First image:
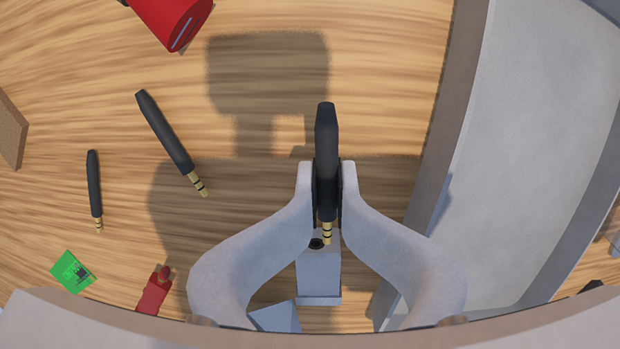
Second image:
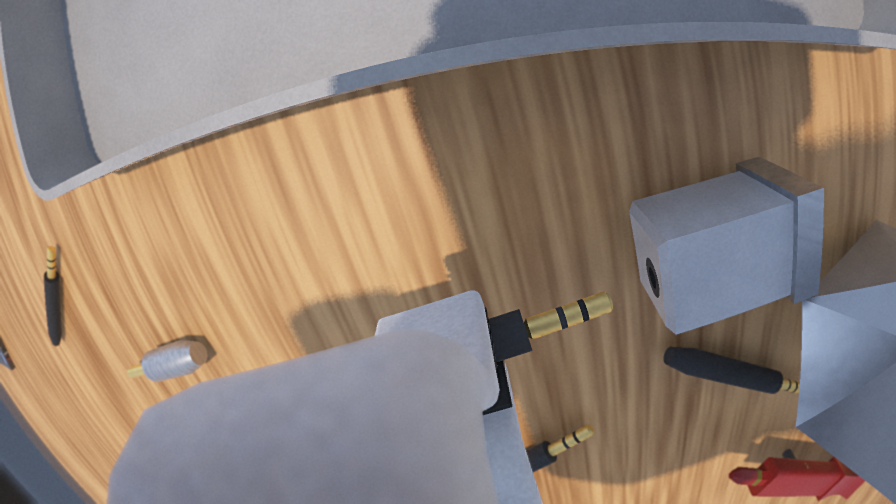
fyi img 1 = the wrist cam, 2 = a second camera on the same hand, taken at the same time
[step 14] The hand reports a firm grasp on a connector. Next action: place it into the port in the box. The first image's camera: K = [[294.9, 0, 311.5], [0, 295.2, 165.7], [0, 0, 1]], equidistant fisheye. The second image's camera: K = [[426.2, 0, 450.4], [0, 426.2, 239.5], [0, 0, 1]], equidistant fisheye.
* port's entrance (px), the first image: (315, 243)
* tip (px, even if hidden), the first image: (327, 242)
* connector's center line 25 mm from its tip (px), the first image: (327, 191)
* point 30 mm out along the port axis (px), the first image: (314, 183)
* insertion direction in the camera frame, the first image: [0.02, 0.89, 0.45]
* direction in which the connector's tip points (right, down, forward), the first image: [0.04, 0.83, 0.56]
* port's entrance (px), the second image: (652, 277)
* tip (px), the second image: (610, 300)
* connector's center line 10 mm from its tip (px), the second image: (550, 321)
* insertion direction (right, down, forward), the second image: [0.94, -0.26, -0.22]
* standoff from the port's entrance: 1.00 cm
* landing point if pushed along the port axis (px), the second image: (669, 283)
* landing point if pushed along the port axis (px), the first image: (327, 260)
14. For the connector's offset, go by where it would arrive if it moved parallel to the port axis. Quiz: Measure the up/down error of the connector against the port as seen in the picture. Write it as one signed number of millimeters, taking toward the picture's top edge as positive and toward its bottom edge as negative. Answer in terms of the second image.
-1.7 mm
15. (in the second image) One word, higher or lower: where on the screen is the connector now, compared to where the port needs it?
lower
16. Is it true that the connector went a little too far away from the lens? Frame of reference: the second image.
No
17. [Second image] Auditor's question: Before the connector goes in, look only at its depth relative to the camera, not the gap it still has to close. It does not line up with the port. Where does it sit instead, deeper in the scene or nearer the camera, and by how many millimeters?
Nearer the camera, 11.2 mm
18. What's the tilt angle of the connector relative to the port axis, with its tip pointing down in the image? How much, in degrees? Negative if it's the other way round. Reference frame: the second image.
-5
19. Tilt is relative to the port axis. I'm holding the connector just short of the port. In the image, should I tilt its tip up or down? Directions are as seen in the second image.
Down
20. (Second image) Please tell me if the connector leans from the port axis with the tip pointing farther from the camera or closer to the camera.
farther
